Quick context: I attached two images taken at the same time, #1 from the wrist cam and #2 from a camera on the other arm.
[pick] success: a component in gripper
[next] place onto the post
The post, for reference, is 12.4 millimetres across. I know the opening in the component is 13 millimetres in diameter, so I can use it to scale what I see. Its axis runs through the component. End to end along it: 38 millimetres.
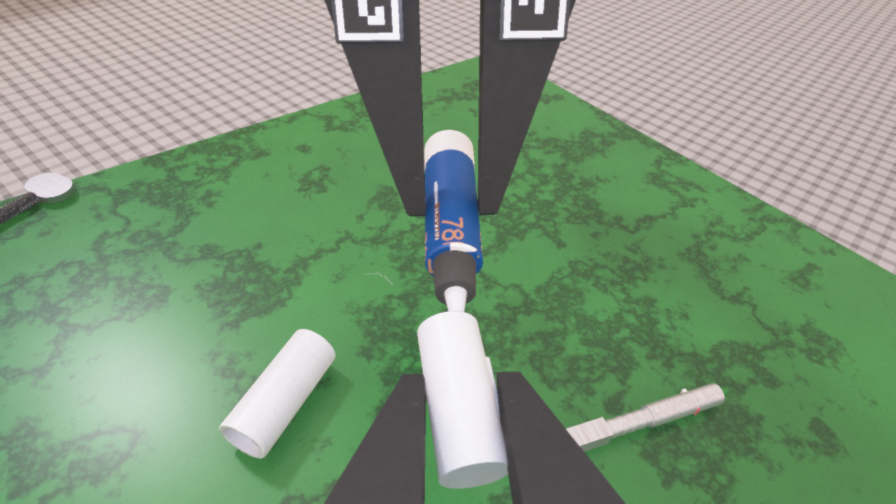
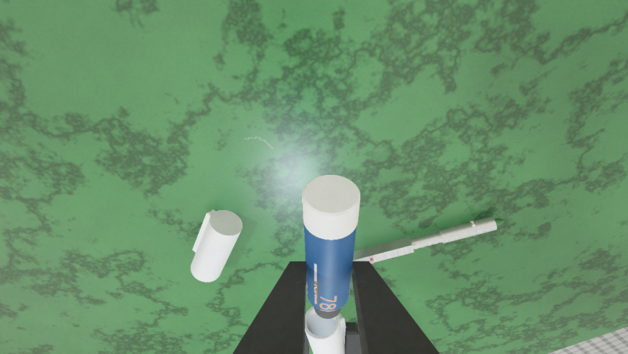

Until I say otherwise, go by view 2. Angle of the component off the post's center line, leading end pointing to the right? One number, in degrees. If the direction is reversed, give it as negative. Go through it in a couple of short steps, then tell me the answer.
Leading end at (321, 320)
30 mm back along its center line: (328, 347)
If it were straight, that would be at (320, 350)
The difference has a component of 8.0 px to the right
At about 2.06 px/mm, that's 8.0 / 2.06 = 3.9 mm
Its tail end leans asin(3.9 / 30) = 7° that way, so its leading end points to the left
Answer: -7

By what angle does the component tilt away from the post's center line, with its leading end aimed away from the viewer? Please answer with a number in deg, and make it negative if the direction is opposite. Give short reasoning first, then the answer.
Leading end at (321, 320)
30 mm back along its center line: (328, 347)
If it were straight, that would be at (320, 350)
The difference has a component of 3.6 px away from the viewer
At about 2.08 px/mm, that's 3.6 / 2.08 = 1.7 mm
Its tail end leans asin(1.7 / 30) = 3° that way, so its leading end points toward the viewer
Answer: -3

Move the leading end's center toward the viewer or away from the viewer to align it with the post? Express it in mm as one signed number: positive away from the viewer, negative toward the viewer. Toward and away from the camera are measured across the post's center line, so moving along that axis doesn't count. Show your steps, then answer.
View 2: leading end at (321, 320), post at (327, 314)
View 1: leading end at (447, 328), post at (456, 314)
Let g be the gap along the axis, d the offset away from view 2's camera, and s the offset to the right in view 2
s ≈ -2.5 mm
In view 2 it looks 2.7 mm out along the axis: 0.47 g - 0.88 d - 0.01 s = 2.7
In view 1 it looks 3.4 mm out along the axis: 0.81 g + 0.59 d = 3.4
Solving: g = 4.6 mm, d = -0.6 mm
Answer: 0.6
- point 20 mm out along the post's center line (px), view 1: (459, 382)
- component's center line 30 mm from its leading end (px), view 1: (468, 441)
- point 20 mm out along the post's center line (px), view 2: (326, 336)
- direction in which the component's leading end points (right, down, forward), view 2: [-0.14, -0.70, -0.70]
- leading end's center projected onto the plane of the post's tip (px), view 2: (321, 315)
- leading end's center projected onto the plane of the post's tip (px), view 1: (447, 313)
